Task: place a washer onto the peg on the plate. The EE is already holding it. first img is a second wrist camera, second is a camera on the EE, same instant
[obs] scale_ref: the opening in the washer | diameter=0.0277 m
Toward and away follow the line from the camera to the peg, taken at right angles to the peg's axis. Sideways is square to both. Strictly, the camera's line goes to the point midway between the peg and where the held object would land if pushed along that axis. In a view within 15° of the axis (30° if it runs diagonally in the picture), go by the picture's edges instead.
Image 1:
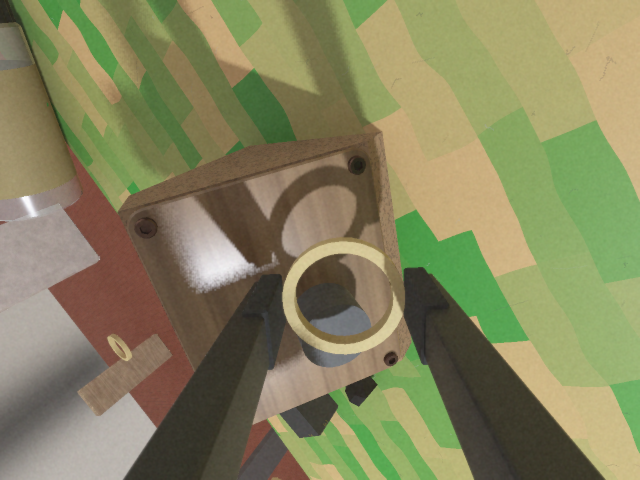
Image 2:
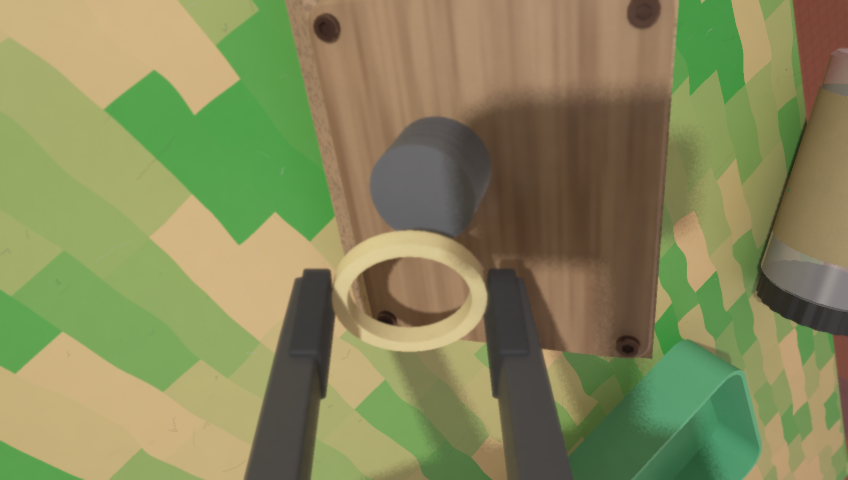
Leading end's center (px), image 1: (343, 293)
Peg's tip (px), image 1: (337, 336)
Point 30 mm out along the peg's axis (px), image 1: (376, 404)
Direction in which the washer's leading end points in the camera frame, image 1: [0.04, -0.27, 0.96]
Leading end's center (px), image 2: (409, 287)
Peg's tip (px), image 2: (421, 195)
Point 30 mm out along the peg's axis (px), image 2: (370, 275)
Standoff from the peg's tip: 7 mm
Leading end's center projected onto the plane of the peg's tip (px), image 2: (419, 269)
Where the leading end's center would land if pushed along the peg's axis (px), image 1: (335, 282)

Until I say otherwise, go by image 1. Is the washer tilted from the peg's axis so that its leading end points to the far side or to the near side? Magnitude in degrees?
Far side, 14.4°

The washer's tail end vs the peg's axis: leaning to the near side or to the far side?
Near side

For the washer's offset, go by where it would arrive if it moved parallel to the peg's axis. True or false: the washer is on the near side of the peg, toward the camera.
True

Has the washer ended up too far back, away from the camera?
No

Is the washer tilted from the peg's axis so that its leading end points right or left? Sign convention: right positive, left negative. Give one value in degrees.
14.0

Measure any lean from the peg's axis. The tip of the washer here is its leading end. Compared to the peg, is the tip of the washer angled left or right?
Right.

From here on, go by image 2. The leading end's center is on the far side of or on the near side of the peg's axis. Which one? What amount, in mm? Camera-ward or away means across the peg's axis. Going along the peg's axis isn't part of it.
Far side, 19 mm
